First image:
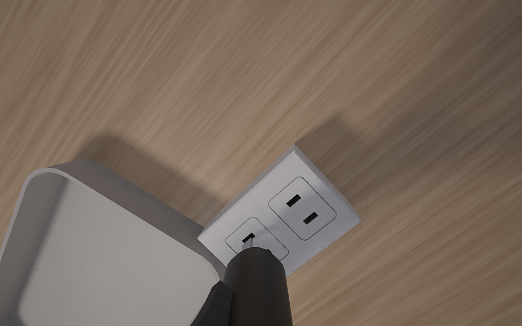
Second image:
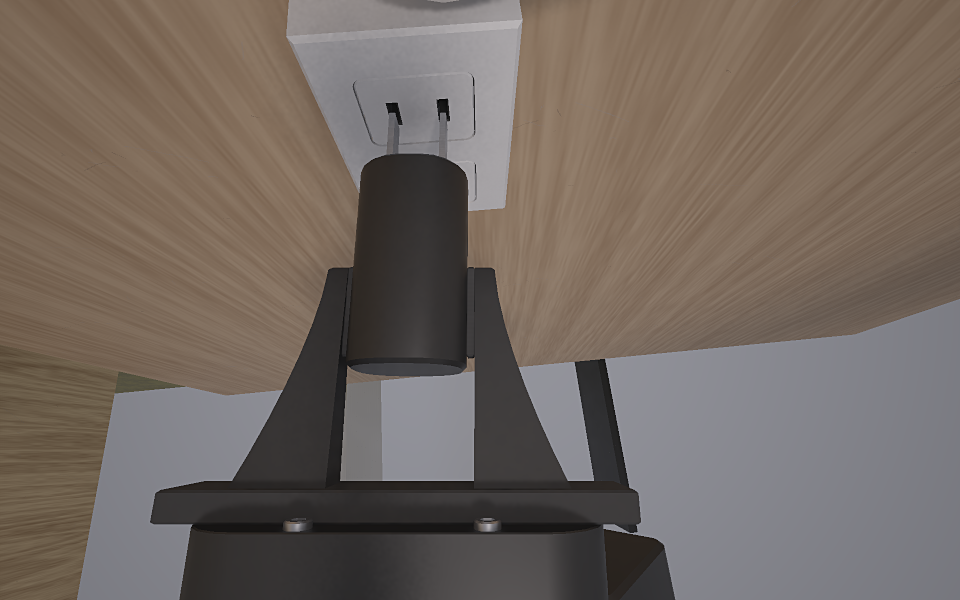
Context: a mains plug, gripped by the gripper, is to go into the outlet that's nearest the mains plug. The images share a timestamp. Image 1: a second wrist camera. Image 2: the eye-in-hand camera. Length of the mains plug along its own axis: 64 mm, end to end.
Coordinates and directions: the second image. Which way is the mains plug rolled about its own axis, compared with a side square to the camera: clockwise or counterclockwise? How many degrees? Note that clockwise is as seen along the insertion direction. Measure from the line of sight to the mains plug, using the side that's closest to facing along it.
Counterclockwise, 9.3 degrees
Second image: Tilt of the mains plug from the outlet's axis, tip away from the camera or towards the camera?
Towards
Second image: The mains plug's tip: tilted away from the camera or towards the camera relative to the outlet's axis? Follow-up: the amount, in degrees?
Towards, 4.3 degrees
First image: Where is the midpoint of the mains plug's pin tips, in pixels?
(256, 249)
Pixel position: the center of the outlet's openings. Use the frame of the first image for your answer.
(256, 246)
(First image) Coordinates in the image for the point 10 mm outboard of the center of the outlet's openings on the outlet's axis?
(254, 257)
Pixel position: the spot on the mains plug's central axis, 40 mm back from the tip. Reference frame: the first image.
(253, 312)
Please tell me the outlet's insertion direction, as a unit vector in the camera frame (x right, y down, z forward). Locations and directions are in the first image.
[0.11, -0.22, 0.97]
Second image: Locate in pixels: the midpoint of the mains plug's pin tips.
(419, 120)
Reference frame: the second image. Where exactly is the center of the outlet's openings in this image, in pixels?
(418, 112)
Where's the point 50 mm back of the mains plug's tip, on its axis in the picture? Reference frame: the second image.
(411, 307)
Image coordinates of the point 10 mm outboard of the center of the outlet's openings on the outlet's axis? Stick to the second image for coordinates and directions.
(420, 144)
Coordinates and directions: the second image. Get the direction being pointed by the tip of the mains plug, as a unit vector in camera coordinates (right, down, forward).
[0.00, -0.96, 0.27]
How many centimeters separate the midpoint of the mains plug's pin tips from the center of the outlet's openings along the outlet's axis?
0.25 cm
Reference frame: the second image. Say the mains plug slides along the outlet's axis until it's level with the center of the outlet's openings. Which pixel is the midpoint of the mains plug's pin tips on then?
(418, 112)
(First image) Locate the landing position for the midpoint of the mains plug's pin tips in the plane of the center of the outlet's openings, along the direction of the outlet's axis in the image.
(256, 246)
